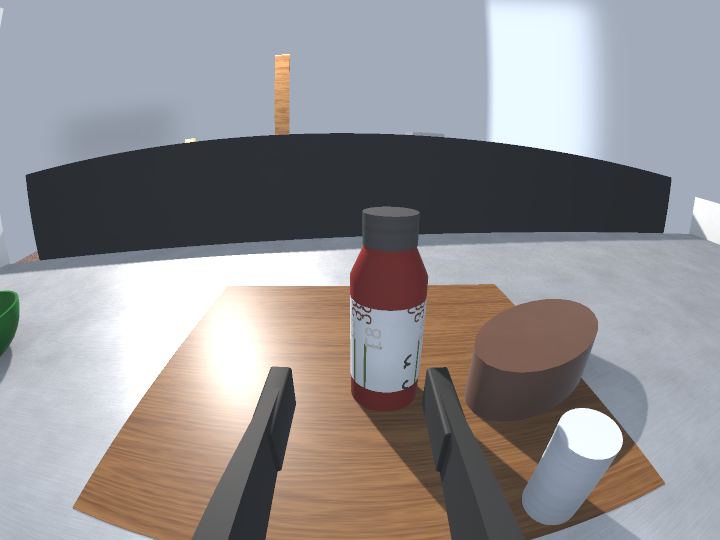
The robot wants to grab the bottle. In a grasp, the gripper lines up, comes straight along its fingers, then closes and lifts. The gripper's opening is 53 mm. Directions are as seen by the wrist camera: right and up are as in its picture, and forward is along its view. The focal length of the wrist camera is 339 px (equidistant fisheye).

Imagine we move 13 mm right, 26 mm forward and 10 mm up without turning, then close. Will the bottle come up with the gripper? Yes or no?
No

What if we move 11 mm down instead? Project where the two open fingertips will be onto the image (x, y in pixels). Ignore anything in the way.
(295, 410) and (422, 410)

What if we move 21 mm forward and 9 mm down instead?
(303, 388) and (415, 389)

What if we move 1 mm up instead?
(294, 384) and (423, 384)

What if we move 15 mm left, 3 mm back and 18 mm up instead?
(255, 343) and (390, 346)
